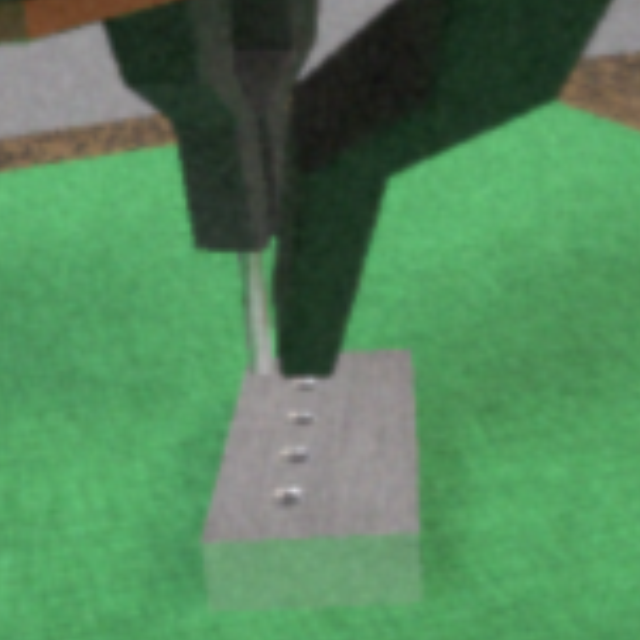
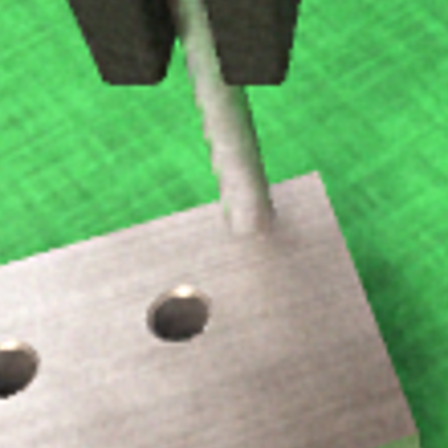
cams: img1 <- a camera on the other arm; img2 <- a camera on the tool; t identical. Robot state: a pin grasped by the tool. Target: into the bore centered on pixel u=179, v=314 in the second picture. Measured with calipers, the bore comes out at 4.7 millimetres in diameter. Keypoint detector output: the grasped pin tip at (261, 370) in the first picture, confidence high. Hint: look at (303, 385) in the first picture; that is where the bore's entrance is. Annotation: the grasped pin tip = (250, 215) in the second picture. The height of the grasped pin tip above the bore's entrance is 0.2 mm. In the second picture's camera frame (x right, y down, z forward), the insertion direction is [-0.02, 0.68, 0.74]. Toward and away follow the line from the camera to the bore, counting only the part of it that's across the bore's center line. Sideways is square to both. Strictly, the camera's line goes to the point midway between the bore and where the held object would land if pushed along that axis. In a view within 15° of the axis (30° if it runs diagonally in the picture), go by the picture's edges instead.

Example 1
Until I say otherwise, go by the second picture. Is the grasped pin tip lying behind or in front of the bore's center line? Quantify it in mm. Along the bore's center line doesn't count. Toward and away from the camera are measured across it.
Behind, 8.1 mm
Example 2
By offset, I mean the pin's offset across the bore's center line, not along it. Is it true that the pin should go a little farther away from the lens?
No
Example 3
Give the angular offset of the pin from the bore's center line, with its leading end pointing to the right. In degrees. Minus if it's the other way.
0
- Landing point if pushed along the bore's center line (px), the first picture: (261, 371)
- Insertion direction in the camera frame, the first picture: [0.12, 0.93, 0.34]
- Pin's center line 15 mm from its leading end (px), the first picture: (253, 288)
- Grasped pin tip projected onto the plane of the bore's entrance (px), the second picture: (251, 216)
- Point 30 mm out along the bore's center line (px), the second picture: (102, 71)
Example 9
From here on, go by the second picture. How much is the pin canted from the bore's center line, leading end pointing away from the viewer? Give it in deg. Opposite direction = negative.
+1
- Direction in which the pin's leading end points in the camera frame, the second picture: [-0.02, 0.67, 0.75]
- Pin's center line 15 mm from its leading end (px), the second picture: (222, 104)
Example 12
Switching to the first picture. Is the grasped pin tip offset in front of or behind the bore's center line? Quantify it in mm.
Behind, 8.9 mm
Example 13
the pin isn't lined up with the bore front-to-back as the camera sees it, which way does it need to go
forward, toward the camera
